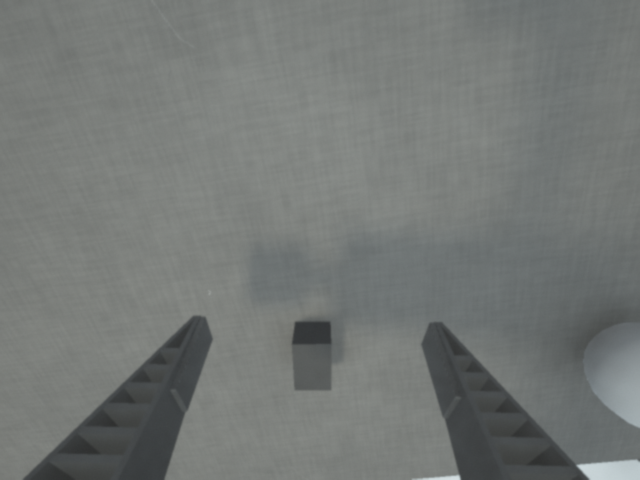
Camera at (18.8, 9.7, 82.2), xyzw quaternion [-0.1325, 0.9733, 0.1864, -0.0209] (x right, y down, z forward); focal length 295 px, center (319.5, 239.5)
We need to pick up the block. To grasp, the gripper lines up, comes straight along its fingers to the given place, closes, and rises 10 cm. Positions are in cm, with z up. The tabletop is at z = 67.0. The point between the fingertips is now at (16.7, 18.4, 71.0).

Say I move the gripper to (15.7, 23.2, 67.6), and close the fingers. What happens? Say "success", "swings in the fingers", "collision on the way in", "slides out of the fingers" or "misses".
success

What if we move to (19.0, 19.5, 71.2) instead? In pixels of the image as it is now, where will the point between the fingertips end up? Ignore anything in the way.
(261, 341)

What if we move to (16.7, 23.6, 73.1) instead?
(286, 448)
